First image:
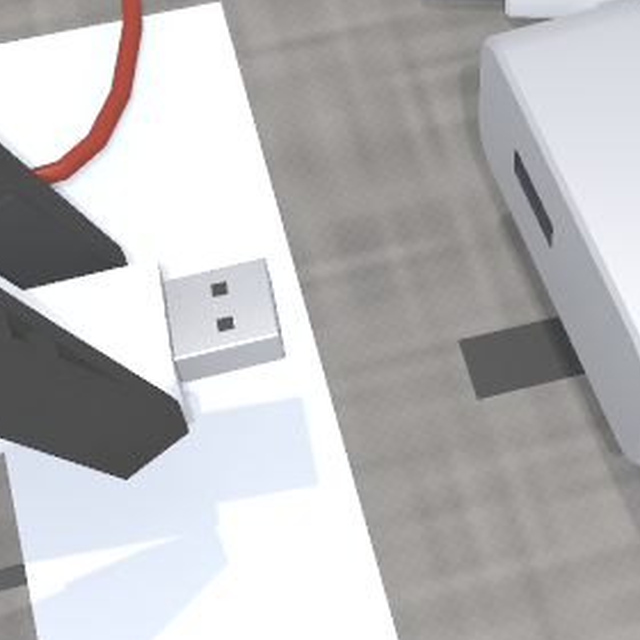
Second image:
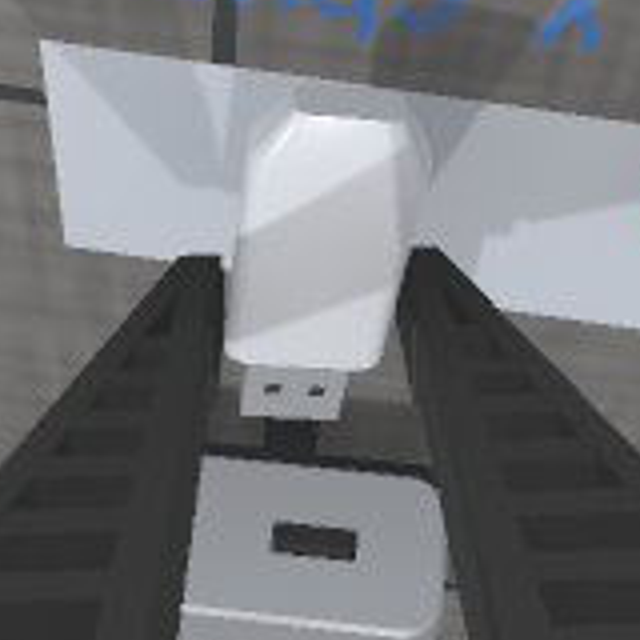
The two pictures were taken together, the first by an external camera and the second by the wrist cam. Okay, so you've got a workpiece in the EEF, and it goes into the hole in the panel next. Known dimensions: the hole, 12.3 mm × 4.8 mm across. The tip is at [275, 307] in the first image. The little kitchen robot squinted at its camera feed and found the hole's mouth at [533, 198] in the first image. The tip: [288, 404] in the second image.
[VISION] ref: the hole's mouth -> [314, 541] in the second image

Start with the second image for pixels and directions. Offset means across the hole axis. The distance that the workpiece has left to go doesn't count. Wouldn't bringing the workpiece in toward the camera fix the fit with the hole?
Yes
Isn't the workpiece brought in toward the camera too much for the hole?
No
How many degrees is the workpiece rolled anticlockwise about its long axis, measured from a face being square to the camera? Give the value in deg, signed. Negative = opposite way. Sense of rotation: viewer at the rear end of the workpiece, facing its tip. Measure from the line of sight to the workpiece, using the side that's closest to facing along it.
10.5
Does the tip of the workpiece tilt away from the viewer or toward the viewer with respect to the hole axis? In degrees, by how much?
Toward, 4.9 degrees
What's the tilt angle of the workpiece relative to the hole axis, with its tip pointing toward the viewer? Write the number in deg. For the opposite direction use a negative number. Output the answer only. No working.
4.9
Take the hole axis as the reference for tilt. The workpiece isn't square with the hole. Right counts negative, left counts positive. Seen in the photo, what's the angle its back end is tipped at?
-8.9°
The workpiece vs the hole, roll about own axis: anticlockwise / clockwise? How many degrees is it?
Anticlockwise, 9.0 degrees
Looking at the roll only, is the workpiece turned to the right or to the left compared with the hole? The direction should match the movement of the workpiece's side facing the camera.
Right
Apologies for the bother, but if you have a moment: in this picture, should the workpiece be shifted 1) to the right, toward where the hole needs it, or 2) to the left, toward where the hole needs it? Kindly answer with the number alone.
1
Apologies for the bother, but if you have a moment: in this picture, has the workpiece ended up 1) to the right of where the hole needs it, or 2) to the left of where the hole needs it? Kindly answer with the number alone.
2
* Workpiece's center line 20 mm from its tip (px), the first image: [100, 349]
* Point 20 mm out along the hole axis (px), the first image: [372, 246]
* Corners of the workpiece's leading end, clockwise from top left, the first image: [264, 256], [271, 281], [286, 359], [279, 334]
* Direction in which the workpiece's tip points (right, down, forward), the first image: [0.97, -0.22, 0.14]
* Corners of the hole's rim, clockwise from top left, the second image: [273, 521], [359, 530], [355, 562], [268, 552]
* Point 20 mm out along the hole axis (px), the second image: [312, 470]
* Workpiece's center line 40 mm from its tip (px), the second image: [337, 165]
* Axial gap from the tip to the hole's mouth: 32.7 mm
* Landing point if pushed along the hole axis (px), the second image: [295, 527]
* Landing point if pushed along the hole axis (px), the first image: [541, 226]
